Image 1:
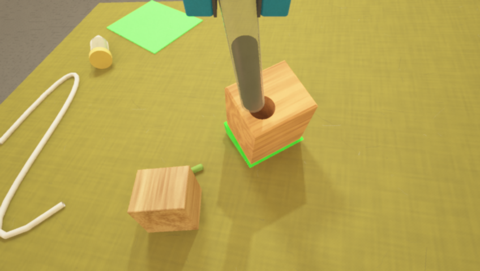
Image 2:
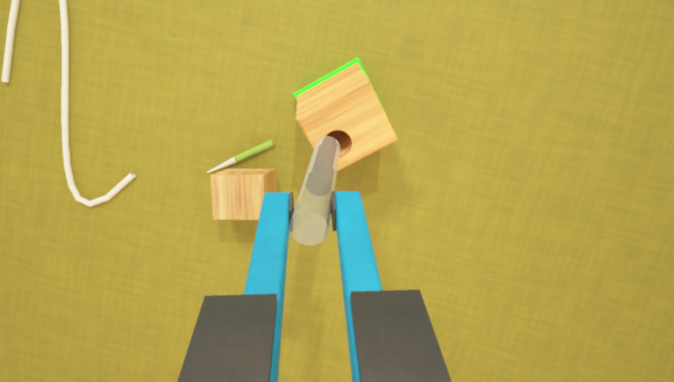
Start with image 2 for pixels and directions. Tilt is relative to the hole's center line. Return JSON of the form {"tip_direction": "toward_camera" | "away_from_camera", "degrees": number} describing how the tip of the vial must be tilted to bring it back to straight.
{"tip_direction": "toward_camera", "degrees": 3}
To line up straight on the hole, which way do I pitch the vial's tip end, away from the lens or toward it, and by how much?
Toward the lens, 3°
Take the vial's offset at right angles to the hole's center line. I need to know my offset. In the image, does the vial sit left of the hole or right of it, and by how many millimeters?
Left of it, 7.3 mm
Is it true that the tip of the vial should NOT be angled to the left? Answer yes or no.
no
